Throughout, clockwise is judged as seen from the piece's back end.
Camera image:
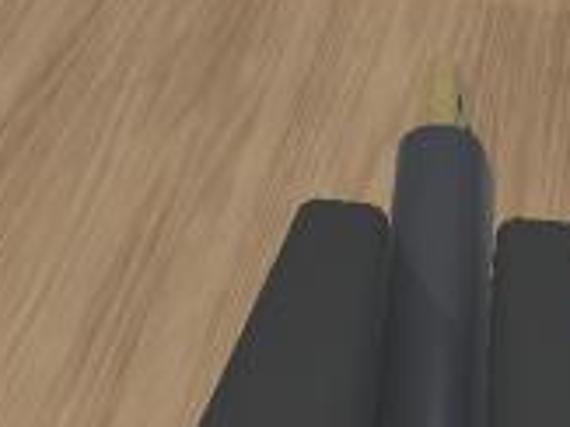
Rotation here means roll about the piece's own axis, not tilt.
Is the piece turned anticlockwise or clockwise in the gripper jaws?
Anticlockwise
